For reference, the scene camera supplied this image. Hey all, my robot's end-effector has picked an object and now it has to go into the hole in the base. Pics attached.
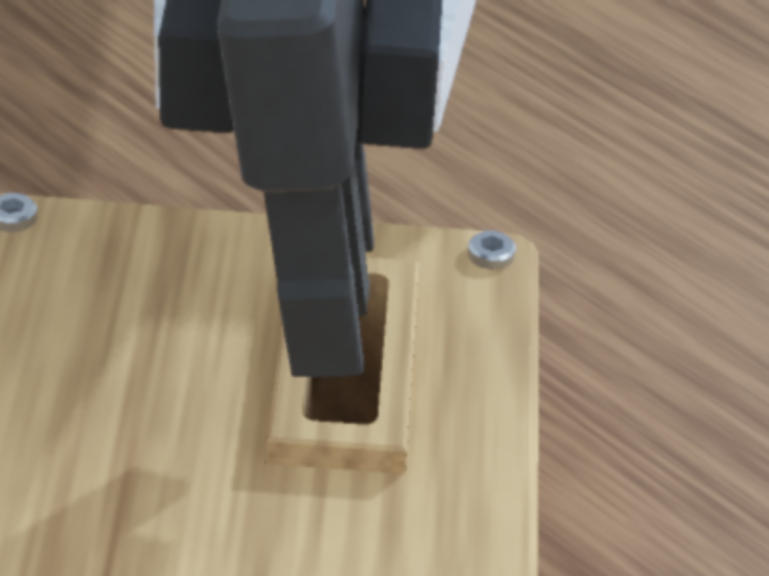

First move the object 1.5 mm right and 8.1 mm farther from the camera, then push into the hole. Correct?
No. Swing the object's tail end 8.2° right, pivoting on its tip. Then make that move, and guide it straight in.

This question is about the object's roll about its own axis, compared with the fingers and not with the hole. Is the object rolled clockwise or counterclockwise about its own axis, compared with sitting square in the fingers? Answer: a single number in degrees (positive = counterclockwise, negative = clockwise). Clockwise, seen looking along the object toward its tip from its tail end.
0.0

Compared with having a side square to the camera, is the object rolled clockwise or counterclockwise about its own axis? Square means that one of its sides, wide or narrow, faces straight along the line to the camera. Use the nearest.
clockwise
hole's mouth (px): (346, 344)
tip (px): (334, 305)
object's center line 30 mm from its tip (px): (299, 47)
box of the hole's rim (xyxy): [300, 268, 389, 426]
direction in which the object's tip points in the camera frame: [0.06, 0.74, 0.67]
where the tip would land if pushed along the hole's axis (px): (329, 393)
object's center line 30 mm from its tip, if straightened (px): (347, 47)
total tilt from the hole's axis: 8.2°
